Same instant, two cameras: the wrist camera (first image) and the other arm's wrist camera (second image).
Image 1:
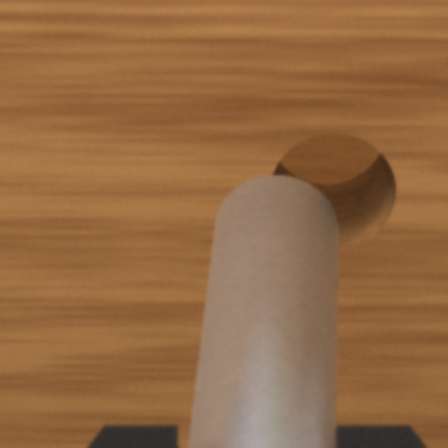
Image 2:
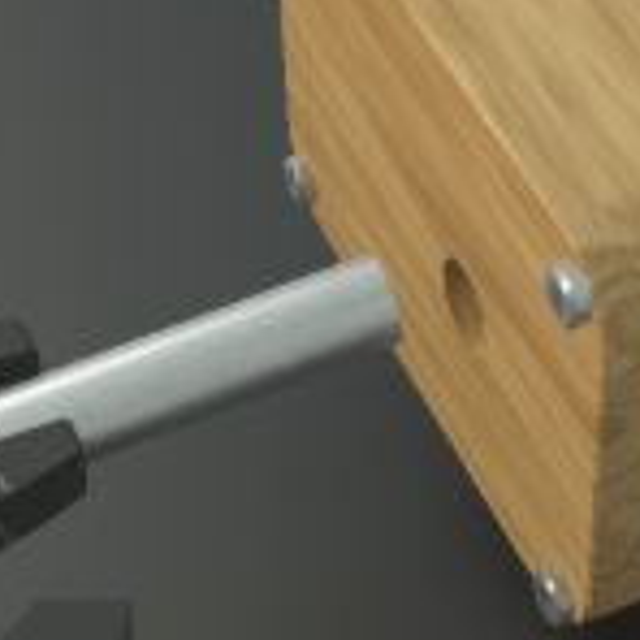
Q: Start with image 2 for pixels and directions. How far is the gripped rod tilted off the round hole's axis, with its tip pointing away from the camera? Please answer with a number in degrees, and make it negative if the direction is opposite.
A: -6
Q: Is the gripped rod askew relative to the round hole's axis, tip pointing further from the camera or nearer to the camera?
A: Nearer
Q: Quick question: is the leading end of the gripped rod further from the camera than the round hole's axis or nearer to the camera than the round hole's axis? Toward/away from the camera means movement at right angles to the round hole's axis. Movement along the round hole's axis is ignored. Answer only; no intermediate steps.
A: Further
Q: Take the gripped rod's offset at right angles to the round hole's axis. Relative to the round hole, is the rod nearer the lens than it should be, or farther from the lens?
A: Farther
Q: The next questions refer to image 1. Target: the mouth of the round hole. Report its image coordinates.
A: (333, 192)
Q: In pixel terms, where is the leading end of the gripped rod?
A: (276, 229)
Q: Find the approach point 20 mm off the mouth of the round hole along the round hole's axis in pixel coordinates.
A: (342, 301)
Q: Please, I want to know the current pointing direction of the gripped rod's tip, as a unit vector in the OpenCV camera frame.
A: [0.04, -0.45, 0.89]
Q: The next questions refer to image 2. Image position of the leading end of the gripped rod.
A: (385, 298)
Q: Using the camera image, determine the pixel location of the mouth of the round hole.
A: (464, 306)
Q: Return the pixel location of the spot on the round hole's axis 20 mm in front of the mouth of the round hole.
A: (282, 369)
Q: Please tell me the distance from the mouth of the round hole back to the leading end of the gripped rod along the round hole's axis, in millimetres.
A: 6.7 mm
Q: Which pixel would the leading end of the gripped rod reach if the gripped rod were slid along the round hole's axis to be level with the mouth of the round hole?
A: (444, 277)
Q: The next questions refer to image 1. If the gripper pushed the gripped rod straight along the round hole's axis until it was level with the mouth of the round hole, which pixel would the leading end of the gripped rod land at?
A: (275, 195)
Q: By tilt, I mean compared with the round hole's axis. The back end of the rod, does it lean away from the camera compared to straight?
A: Yes
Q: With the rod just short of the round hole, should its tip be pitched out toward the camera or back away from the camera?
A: Back away from the camera
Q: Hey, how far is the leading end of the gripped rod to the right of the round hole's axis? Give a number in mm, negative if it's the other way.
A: -4.7
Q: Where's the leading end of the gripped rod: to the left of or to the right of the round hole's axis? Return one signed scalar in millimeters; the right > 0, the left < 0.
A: -4.7
